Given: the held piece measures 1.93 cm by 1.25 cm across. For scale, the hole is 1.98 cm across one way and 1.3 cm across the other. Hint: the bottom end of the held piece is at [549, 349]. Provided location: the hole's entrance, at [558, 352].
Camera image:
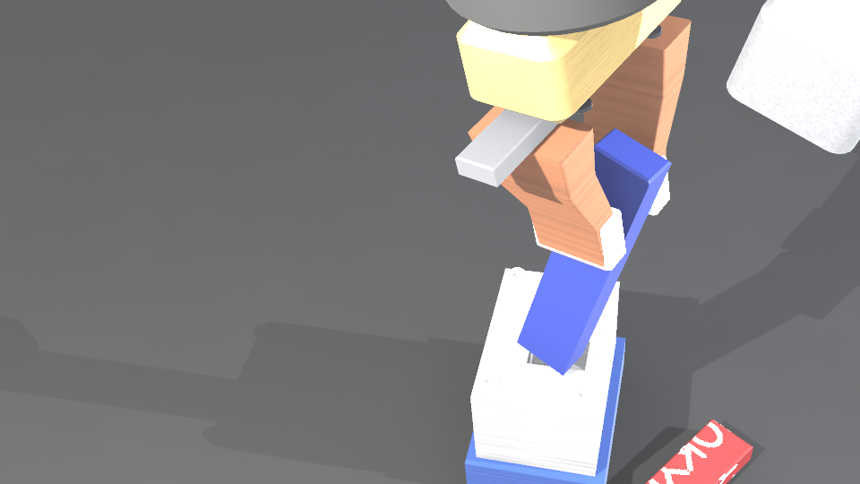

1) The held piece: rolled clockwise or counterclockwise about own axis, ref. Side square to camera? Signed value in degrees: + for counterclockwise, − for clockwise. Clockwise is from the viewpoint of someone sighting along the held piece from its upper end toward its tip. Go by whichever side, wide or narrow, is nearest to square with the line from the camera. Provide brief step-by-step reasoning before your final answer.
Across its tip, its midline runs from [528, 334] to [570, 365]
Square to the camera, that would run from [525, 339] to [573, 360]
So it's rolled about 16° clockwise
Answer: -16
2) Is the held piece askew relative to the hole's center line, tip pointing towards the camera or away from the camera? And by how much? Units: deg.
1° away
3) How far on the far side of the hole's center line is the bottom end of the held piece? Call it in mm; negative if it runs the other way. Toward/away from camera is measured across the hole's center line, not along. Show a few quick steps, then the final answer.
Tip at [549, 349], hole at [558, 352]
Gap along the axis ≈ 2.9 mm
Pushed straight in, it lands at [549, 355]
Its miss has a component of 2.9 px towards the camera
Scale that way ≈ 2.27 px/mm
Offset = 2.9 / 2.27 = 1.3 mm
Answer: -1.3
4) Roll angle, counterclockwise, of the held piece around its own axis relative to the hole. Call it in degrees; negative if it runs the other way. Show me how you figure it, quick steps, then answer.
Across its tip, its midline runs from [528, 334] to [570, 365]
Matched to the hole, that would run from [524, 342] to [574, 357]
So it's rolled about 24° clockwise
Answer: -24
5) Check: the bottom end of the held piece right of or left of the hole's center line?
Left
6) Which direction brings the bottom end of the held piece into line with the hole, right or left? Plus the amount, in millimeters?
3.2 mm right
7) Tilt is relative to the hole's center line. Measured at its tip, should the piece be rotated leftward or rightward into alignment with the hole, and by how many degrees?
Rightward, 15°
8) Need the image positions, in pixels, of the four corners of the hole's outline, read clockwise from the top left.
[533, 334], [590, 341], [584, 371], [526, 363]
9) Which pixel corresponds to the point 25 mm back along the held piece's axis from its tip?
[568, 303]
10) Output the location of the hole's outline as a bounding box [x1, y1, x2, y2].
[526, 334, 590, 371]
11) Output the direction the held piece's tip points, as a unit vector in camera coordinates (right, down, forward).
[-0.17, 0.68, 0.71]
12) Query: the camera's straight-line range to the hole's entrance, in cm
35.3 cm
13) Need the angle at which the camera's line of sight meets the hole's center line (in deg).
39
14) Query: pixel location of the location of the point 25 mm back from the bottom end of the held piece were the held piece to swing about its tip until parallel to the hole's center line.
[548, 300]
